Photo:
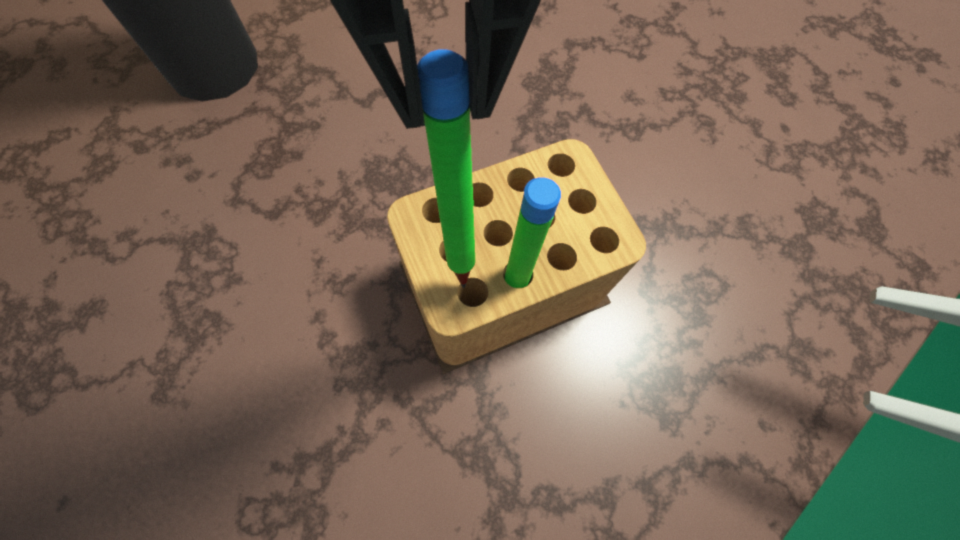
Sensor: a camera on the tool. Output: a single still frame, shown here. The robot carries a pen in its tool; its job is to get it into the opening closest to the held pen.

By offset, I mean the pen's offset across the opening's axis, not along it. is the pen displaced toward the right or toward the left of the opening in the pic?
toward the left
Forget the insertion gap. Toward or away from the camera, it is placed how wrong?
Too far away from the camera
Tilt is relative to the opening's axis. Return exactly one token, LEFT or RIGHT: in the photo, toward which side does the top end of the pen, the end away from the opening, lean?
LEFT
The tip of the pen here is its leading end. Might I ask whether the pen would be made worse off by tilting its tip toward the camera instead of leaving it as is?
Yes
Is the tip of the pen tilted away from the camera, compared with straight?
No
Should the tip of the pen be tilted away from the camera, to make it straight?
Yes
